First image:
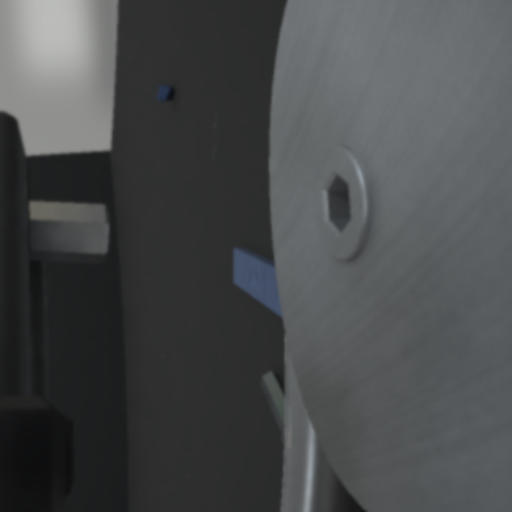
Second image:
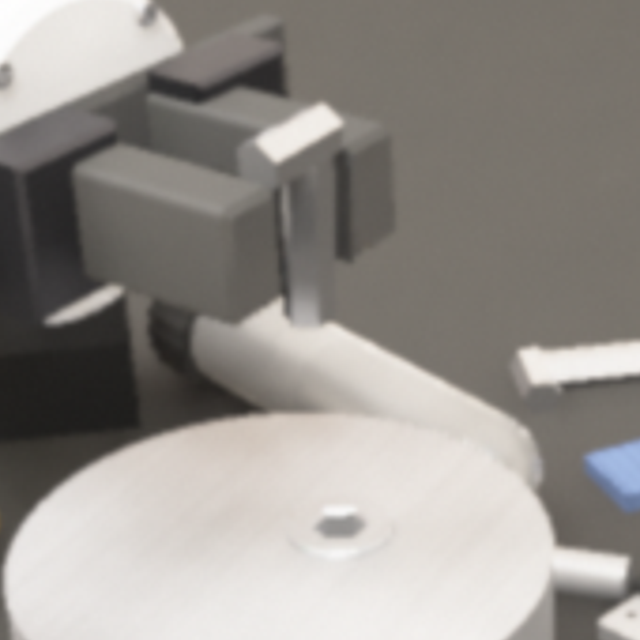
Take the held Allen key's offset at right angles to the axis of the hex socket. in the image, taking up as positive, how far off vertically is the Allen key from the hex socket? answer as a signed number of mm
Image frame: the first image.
-3.1 mm
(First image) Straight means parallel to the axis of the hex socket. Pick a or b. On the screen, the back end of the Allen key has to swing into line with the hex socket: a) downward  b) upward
a
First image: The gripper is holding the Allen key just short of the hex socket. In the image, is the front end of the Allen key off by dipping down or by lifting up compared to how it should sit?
down
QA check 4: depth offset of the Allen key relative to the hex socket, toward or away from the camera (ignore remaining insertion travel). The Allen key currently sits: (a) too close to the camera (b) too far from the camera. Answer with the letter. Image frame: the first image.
a
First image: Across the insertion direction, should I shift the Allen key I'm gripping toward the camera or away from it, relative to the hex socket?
I should shift it away from the camera.
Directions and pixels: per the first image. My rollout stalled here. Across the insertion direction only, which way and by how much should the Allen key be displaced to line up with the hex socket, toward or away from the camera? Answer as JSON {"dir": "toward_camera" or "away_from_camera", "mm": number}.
{"dir": "away_from_camera", "mm": 1.7}
